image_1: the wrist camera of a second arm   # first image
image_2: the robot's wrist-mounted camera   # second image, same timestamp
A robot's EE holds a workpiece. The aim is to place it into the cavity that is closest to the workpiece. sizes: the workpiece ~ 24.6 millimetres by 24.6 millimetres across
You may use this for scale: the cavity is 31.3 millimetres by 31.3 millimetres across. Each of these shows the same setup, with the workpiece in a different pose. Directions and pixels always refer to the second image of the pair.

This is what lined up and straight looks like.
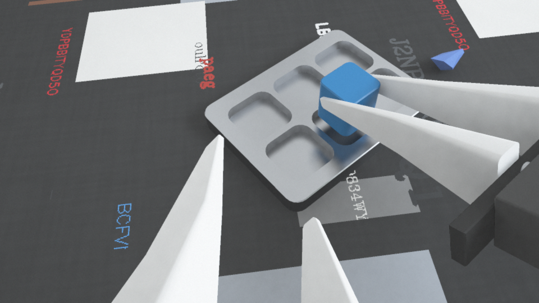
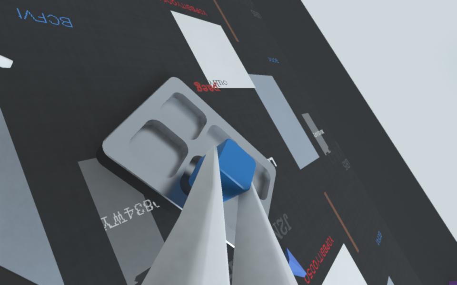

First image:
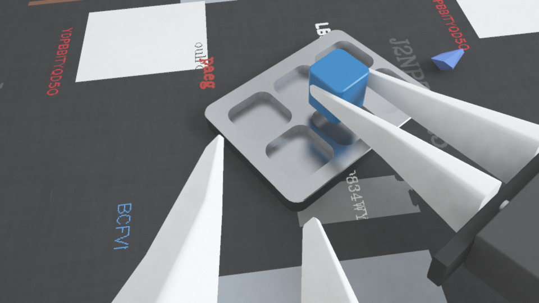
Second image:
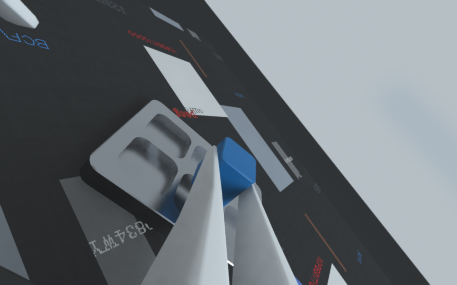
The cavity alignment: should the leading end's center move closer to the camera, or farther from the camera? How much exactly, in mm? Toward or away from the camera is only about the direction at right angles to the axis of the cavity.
7.1 mm closer
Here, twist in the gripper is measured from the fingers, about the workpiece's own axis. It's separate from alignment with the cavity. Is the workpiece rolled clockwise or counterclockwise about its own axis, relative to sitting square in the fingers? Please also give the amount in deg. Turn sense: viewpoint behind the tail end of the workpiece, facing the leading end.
0 deg
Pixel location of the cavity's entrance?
(199, 200)
